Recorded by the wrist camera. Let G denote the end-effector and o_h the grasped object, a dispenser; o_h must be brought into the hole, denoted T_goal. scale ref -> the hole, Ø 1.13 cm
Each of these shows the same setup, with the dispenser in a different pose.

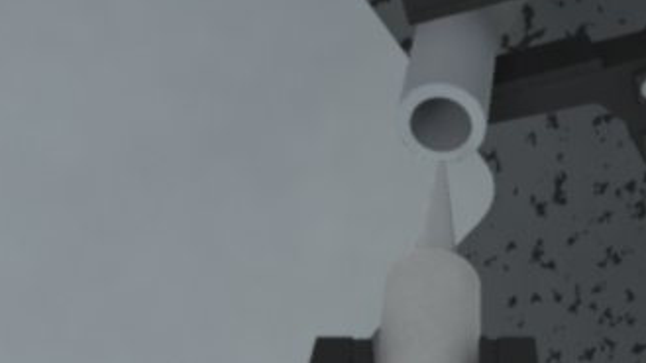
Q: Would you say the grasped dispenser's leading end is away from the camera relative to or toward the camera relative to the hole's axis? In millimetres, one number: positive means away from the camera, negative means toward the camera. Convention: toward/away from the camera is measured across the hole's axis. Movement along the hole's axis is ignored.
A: -2.0
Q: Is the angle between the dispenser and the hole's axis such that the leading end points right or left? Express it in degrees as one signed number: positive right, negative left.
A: -3
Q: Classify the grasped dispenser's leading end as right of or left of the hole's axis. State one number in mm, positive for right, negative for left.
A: 1.2
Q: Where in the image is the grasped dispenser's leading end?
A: (440, 163)
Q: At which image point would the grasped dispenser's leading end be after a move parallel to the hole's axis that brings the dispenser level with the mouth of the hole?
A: (448, 116)

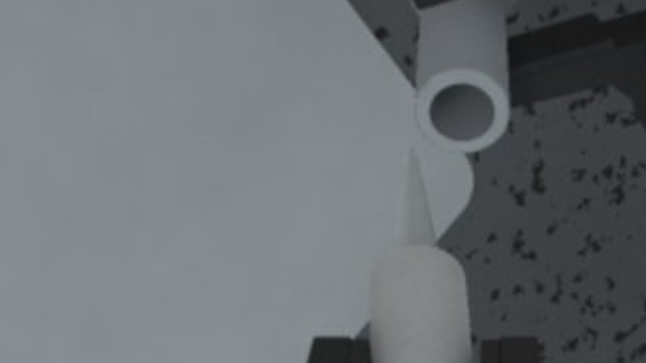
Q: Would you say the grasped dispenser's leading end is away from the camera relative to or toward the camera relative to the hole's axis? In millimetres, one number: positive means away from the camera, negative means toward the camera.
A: 3.4
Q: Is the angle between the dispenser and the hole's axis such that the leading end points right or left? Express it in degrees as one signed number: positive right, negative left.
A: -3
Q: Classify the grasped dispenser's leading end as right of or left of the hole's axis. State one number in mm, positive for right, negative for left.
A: -8.3
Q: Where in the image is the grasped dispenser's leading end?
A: (411, 151)
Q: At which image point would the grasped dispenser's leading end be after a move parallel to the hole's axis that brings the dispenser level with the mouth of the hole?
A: (412, 128)

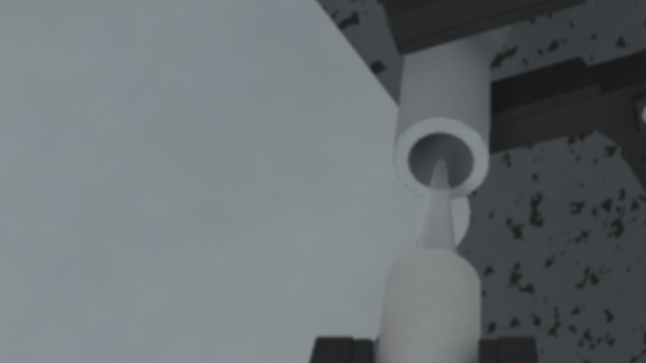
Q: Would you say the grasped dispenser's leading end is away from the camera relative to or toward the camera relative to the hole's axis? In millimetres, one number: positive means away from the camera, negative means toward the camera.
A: 0.0
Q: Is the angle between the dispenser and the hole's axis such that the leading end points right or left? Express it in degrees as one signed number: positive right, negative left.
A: 0
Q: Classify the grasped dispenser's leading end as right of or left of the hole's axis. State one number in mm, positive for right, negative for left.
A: 0.0
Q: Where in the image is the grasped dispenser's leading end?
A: (440, 163)
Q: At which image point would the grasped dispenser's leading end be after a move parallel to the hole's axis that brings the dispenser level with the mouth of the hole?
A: (441, 161)

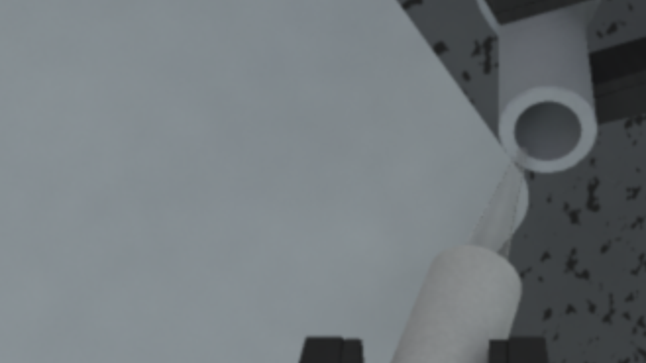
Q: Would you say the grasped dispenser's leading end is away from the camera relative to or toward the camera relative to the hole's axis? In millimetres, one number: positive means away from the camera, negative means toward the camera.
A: 2.9
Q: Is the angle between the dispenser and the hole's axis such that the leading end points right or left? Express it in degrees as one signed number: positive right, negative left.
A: 13
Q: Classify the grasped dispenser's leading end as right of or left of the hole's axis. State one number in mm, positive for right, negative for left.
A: -4.3
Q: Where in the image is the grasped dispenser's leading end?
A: (522, 150)
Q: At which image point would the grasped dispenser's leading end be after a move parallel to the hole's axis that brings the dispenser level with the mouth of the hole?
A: (522, 148)

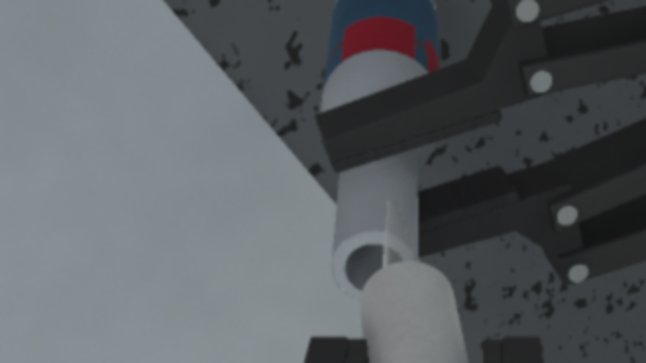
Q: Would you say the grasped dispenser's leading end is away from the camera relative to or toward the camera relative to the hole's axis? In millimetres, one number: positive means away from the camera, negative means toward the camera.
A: -20.4
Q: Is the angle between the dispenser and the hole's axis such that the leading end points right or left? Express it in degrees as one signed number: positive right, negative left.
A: -4
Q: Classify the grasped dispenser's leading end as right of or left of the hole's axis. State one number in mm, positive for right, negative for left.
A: 2.6
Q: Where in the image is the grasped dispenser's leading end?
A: (391, 202)
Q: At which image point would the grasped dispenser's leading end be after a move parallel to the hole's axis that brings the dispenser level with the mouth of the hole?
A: (392, 174)

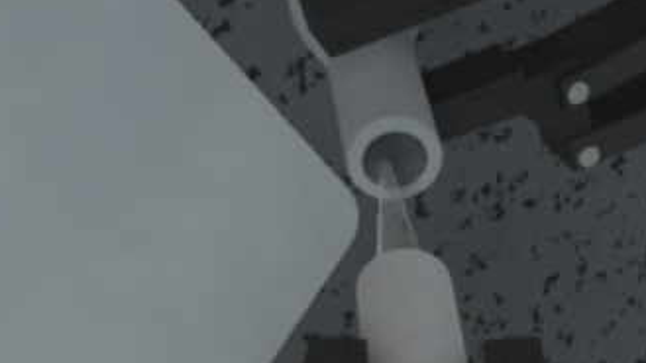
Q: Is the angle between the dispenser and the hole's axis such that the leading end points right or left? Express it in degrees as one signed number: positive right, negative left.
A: 2
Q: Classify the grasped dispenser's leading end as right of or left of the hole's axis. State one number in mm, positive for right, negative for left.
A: -1.8
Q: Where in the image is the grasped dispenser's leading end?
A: (384, 163)
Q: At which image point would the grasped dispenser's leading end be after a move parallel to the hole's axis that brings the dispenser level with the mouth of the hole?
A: (384, 162)

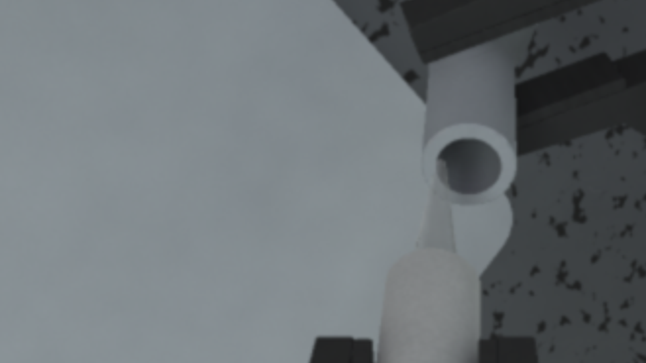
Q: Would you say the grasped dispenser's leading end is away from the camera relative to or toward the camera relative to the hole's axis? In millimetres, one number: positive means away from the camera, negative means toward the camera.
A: -1.4
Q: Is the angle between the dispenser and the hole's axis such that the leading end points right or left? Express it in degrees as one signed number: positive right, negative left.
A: 0
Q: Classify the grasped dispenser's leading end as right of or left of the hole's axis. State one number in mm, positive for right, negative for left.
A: -4.7
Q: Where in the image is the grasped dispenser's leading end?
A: (440, 163)
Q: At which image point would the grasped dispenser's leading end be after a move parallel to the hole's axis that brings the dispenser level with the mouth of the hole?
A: (441, 158)

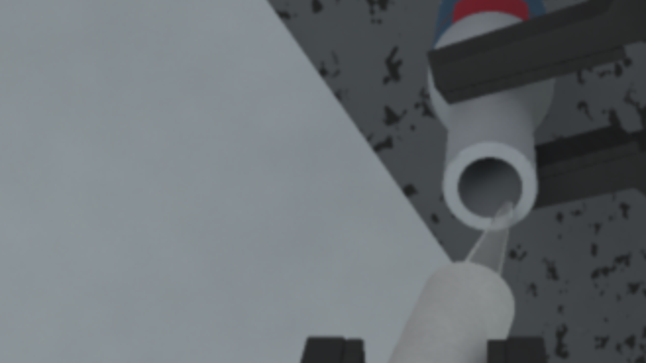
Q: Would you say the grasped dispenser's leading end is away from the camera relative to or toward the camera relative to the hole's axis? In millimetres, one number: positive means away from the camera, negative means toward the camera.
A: 2.3
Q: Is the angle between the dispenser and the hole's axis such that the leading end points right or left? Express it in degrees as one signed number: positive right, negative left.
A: 10
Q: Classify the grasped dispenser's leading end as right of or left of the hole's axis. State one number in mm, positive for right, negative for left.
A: 3.2
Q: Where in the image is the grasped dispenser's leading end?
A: (508, 204)
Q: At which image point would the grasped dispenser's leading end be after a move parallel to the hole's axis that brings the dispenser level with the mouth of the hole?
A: (508, 200)
